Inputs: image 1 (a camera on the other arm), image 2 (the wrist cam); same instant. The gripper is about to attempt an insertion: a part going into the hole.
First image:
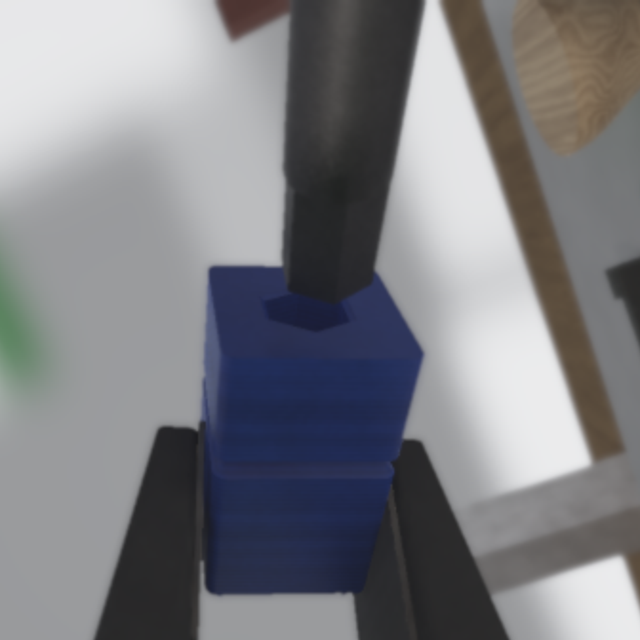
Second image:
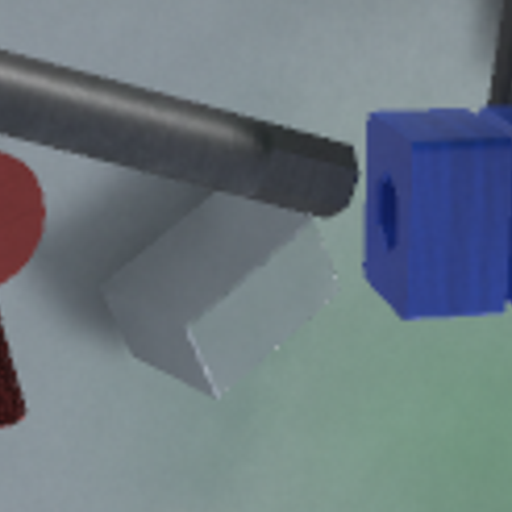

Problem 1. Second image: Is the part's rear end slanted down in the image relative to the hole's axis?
No
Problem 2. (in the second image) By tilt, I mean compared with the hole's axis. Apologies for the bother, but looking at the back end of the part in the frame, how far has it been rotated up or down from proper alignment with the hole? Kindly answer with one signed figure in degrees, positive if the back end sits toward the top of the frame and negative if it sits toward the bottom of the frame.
+16°
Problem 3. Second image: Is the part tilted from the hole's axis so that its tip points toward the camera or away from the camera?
Away
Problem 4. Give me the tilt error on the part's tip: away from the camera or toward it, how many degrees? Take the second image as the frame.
Away from the camera, 11°
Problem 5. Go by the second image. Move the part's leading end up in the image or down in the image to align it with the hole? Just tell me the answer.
Down
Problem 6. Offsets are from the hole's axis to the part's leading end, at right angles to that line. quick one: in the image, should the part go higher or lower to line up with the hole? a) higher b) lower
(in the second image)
b
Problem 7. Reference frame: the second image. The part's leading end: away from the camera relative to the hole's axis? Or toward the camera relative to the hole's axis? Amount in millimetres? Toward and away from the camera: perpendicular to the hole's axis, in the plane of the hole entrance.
Toward, 0.4 mm
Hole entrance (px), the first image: (307, 307)
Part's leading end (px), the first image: (325, 275)
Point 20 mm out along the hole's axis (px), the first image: (342, 58)
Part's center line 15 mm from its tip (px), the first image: (345, 101)
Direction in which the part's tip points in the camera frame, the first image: [0.04, 0.56, 0.83]
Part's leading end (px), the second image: (344, 183)
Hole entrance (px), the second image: (386, 213)
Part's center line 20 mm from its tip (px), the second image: (163, 135)
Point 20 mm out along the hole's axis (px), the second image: (194, 221)
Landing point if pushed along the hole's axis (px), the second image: (386, 181)
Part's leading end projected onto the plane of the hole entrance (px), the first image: (317, 324)
